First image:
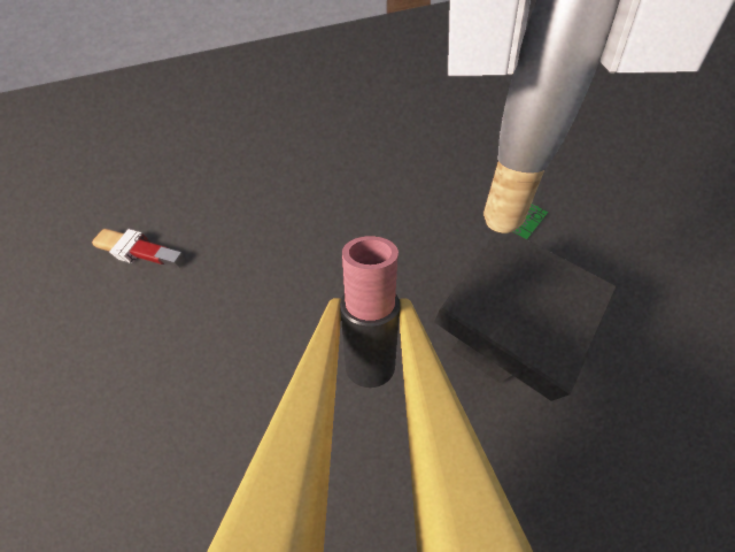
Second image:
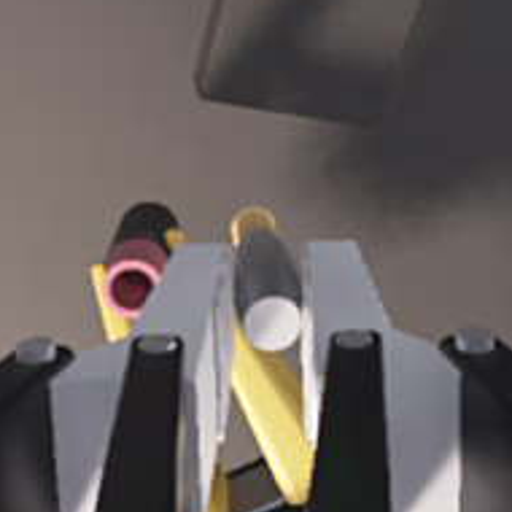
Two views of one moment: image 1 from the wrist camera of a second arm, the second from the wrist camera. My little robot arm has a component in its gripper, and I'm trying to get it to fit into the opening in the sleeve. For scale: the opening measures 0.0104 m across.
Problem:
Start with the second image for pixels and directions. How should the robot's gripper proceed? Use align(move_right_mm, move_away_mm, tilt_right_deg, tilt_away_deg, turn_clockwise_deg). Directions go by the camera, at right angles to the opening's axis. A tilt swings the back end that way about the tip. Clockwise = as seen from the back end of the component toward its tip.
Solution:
align(-25.4, 20.0, -3, -5, 0)
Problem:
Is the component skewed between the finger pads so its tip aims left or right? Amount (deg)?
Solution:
6° left
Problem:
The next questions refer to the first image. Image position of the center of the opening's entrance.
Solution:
(370, 251)
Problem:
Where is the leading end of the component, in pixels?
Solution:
(501, 223)
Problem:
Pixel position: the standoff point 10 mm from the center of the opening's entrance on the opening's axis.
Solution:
(370, 215)
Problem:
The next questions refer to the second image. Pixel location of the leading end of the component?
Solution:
(253, 223)
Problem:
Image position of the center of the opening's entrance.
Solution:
(132, 289)
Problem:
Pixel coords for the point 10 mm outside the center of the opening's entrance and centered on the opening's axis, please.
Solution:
(127, 306)
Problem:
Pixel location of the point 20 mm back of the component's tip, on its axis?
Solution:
(260, 259)
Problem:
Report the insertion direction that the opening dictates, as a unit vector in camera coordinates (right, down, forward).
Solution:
[-0.08, -0.18, 0.98]
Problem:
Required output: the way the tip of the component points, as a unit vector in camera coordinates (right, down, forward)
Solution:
[-0.11, -0.27, 0.96]
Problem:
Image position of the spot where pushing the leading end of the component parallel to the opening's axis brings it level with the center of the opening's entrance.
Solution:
(253, 216)
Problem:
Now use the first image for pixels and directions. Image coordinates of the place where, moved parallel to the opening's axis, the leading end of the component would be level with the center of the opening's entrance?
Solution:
(495, 242)
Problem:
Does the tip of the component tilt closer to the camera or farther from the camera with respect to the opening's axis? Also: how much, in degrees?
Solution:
5° farther
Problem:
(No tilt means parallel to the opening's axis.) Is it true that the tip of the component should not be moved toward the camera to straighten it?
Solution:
No
